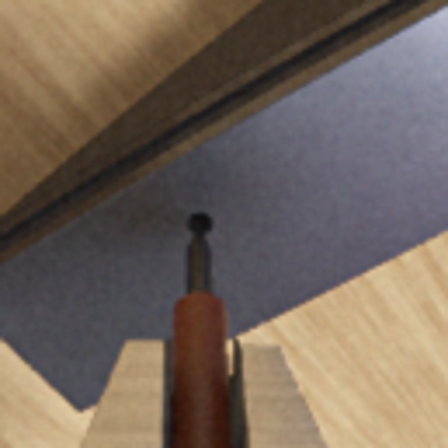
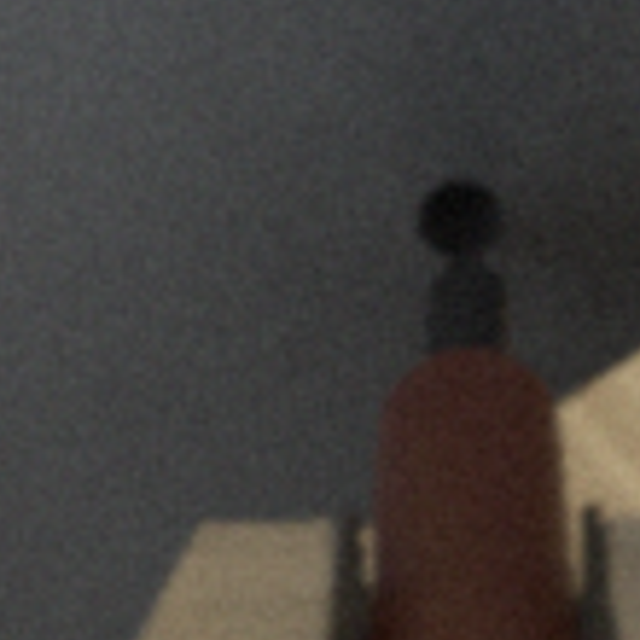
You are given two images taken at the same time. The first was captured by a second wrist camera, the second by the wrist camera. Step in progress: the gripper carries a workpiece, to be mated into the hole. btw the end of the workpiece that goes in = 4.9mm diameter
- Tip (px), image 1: x=198, y=227
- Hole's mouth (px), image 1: x=200, y=223
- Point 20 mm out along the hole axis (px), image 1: x=201, y=286
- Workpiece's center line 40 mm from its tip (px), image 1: x=200, y=390
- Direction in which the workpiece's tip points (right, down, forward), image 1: [0.02, -0.69, 0.72]
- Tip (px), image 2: x=466, y=249
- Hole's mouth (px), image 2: x=460, y=219
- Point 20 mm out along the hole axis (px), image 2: x=461, y=406
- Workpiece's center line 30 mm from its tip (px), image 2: x=470, y=510
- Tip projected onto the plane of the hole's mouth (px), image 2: x=466, y=230
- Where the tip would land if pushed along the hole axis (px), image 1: x=198, y=220

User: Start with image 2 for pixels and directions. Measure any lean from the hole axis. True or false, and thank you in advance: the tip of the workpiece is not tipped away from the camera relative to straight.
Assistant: False
